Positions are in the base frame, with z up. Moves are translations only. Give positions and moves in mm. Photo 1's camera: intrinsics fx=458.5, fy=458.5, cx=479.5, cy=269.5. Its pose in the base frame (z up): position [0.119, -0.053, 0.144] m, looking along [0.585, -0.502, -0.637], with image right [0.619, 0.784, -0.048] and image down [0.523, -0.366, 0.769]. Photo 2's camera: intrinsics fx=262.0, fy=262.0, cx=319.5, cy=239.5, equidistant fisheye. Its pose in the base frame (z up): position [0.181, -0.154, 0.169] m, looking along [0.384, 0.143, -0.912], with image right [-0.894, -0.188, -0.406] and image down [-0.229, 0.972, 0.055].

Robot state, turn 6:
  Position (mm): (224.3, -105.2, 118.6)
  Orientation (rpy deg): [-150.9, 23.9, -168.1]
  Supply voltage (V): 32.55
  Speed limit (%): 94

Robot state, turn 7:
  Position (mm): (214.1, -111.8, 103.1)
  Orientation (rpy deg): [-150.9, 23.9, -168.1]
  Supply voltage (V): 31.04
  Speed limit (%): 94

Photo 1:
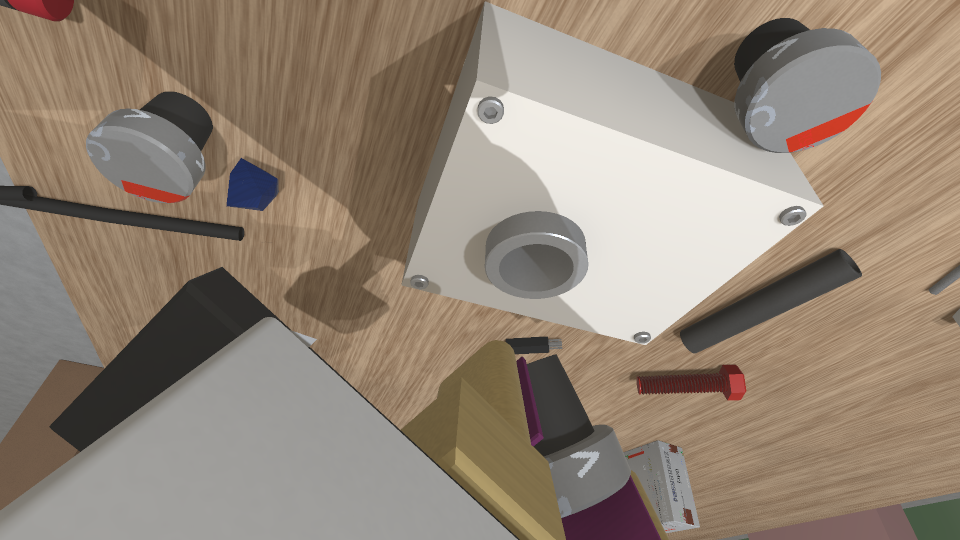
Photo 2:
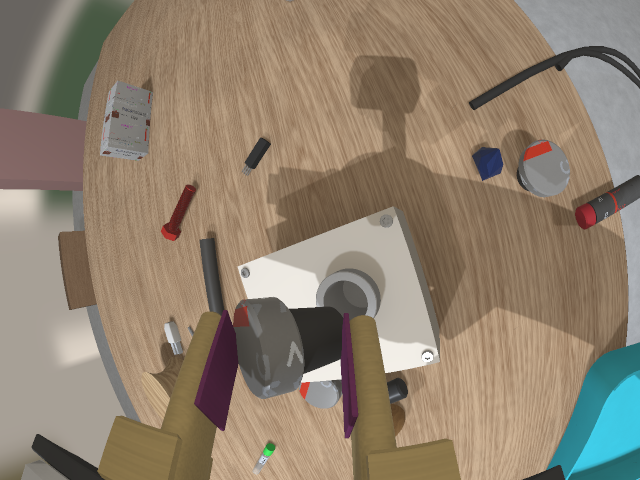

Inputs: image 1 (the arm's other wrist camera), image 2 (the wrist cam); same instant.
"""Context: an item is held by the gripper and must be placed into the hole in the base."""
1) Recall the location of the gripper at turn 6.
(224.3, -105.2, 118.6)
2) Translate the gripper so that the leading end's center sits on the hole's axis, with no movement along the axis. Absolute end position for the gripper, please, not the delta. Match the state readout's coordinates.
(221.1, -110.3, 103.1)
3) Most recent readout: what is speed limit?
94%
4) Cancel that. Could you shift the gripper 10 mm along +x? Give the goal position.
(224.1, -111.8, 103.1)
